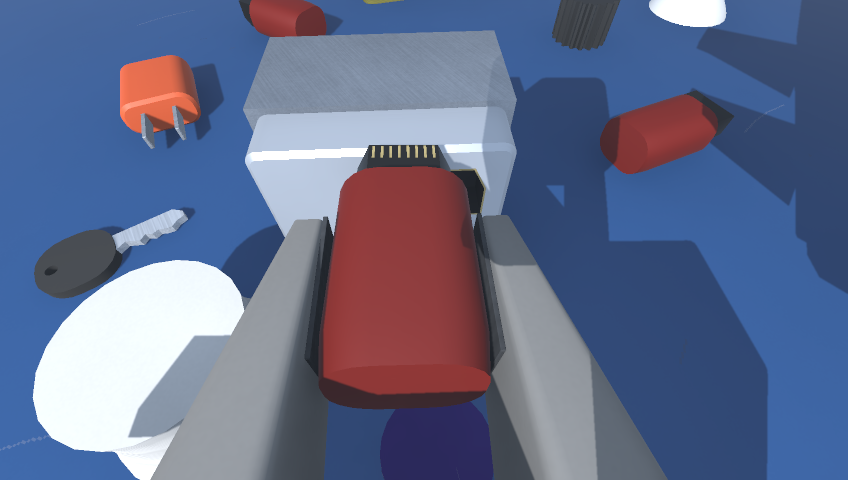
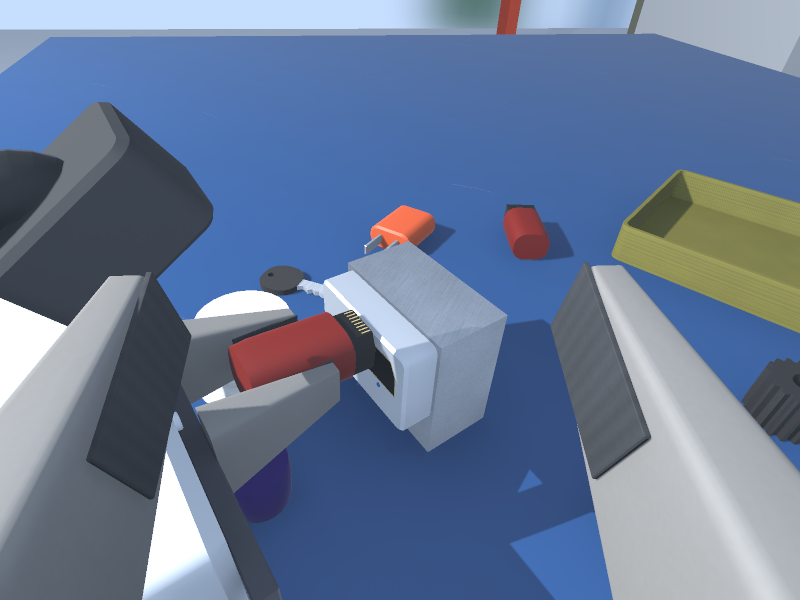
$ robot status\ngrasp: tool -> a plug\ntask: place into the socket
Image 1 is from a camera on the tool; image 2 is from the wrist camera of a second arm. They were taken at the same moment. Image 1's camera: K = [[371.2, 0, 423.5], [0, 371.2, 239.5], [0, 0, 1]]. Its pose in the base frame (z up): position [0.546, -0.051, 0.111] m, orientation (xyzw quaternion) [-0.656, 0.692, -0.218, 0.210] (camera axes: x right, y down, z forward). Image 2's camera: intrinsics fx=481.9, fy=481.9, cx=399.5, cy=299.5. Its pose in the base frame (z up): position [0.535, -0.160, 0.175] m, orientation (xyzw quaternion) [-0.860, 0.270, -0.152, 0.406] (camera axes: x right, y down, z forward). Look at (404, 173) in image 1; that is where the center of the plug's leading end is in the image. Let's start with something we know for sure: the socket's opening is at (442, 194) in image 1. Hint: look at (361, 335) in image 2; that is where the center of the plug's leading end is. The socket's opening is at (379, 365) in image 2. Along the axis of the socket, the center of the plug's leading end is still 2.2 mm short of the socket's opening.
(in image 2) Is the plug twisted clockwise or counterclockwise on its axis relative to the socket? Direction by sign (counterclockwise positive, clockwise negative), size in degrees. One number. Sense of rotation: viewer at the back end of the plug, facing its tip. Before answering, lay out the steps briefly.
Across its tip, its midline runs from (347, 319) to (375, 351)
Matched to the socket, that would run from (347, 320) to (375, 351)
So it's rolled about 2° clockwise
Answer: -2
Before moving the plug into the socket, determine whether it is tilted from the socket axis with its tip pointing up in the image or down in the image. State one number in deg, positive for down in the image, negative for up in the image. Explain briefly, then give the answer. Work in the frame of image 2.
Tip at (361, 335)
30 mm back along its center line: (284, 364)
If it were straight, that would be at (285, 369)
The difference has a component of 4.3 px up in the image
At about 2.99 px/mm, that's 4.3 / 2.99 = 1.4 mm
Its back end leans asin(1.4 / 30) = 3° that way, so its tip points down in the image
Answer: 3
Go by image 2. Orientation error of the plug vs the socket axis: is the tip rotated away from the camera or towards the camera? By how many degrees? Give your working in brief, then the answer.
Tip at (361, 335)
30 mm back along its center line: (284, 364)
If it were straight, that would be at (285, 369)
The difference has a component of 0.8 px towards the camera
At about 0.73 px/mm, that's 0.8 / 0.73 = 1.1 mm
Its back end leans asin(1.1 / 30) = 2° that way, so its tip points away from the camera
Answer: Away, 2 degrees
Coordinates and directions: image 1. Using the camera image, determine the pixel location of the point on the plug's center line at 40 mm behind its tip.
(405, 357)
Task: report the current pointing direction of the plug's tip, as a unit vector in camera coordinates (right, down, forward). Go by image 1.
[-0.04, -0.78, 0.62]
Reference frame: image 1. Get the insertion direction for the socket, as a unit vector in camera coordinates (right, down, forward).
[-0.05, -0.82, 0.58]
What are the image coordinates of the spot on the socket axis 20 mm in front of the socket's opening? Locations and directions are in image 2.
(331, 388)
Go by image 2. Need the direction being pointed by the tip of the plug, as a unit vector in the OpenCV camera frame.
[0.81, -0.29, 0.51]
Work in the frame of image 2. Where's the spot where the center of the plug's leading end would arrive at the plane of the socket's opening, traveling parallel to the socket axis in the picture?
(366, 333)
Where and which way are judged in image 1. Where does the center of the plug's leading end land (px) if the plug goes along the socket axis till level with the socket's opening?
(404, 165)
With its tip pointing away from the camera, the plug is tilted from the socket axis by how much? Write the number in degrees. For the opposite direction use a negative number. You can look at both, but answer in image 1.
3
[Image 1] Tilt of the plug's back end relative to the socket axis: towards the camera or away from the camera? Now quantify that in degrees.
Towards, 3 degrees
